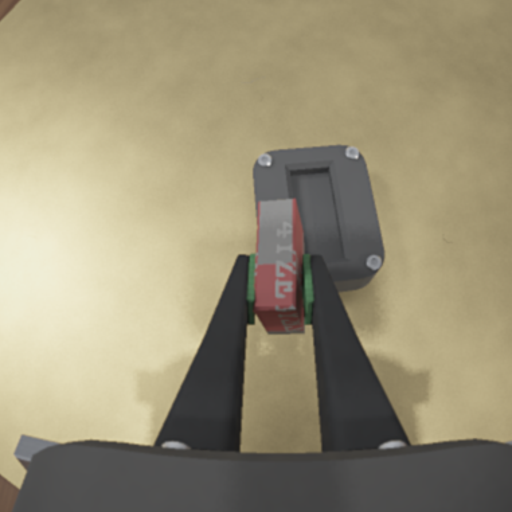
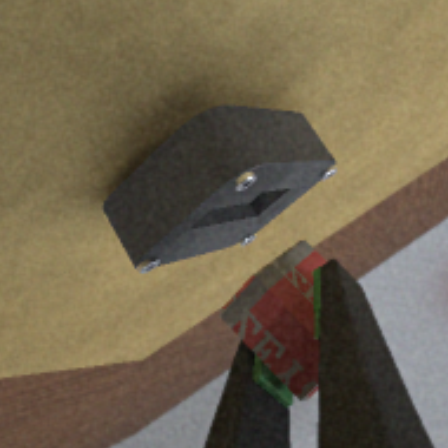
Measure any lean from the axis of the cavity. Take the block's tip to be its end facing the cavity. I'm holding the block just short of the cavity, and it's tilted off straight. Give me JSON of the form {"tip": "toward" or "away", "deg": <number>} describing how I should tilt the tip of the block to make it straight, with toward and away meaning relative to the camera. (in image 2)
{"tip": "away", "deg": 4}
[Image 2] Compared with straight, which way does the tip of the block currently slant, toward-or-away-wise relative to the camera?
Toward the camera
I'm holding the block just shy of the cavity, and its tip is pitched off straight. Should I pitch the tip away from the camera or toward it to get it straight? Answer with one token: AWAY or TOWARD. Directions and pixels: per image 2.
AWAY
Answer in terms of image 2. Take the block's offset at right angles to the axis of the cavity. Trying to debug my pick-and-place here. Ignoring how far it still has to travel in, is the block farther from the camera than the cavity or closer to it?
Closer
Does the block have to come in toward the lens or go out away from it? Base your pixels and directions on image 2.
out
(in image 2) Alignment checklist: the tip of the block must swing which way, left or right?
right
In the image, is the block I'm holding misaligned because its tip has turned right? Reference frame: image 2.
No
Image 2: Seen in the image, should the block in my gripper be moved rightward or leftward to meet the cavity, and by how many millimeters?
Rightward, 3.5 mm
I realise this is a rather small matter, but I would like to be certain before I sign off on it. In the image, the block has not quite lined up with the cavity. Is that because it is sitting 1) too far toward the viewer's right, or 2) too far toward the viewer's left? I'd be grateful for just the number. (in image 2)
2
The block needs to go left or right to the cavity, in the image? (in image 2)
Right
